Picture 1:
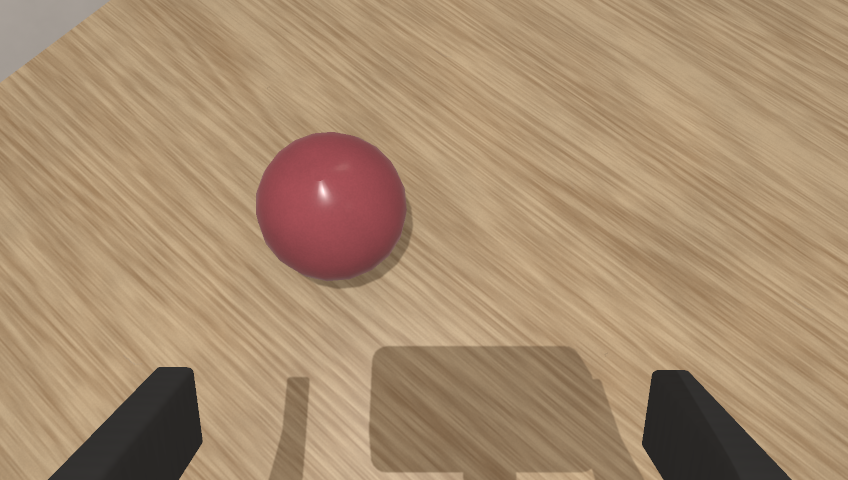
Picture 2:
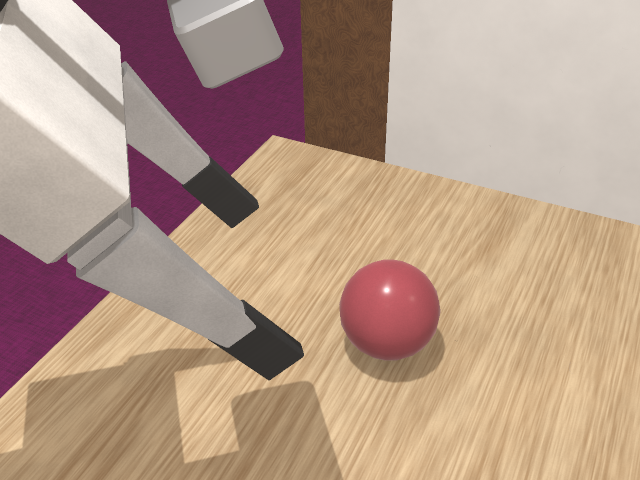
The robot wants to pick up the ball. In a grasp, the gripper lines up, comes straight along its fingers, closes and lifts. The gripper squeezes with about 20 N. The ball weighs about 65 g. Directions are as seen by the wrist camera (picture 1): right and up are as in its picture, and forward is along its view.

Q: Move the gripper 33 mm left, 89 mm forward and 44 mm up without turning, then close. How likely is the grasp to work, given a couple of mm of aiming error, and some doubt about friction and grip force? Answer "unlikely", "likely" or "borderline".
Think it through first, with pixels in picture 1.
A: Open fingertips: [215, 218] and [460, 220]
Their height above the table: 35 mm
Way in: clear.
The fingers overlap it by 21 mm from their tips.
Width at the pads: 55 mm
Once gripped, the pads press on it about 15° from head-on.
Weight: about 65 g
Center of mass: [333, 207]
The pads can hold that.
Answer: likely

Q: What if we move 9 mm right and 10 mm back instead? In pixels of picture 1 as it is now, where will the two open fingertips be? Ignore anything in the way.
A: [219, 423] and [712, 425]

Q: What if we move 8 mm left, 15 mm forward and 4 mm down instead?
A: [193, 404] and [587, 406]

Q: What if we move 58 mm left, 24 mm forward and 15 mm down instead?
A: [16, 435] and [383, 437]

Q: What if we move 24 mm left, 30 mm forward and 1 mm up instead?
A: [161, 368] and [511, 370]

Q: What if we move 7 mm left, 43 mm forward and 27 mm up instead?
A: [241, 269] and [561, 271]

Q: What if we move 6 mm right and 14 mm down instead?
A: [229, 470] and [675, 473]

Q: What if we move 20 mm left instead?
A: [104, 406] and [551, 408]
